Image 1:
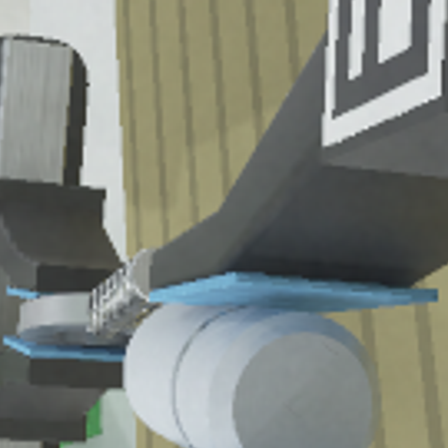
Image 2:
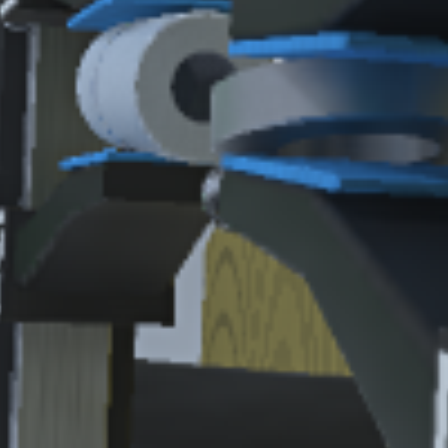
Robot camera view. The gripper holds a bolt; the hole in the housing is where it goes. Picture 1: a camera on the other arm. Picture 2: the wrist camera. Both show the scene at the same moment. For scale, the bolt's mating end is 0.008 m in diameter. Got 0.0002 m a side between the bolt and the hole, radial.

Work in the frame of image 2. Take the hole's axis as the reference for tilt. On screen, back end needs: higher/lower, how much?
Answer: Lower, 14°
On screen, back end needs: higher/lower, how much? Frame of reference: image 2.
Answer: Lower, 14°
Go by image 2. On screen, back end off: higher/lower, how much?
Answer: Higher, 14°
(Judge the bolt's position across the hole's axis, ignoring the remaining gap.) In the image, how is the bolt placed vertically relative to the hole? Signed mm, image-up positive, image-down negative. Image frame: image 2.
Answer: -11.3 mm
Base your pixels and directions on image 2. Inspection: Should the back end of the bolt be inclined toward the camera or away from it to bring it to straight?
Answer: The back end should be inclined 3° away from the camera.
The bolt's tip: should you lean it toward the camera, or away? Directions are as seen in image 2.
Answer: toward
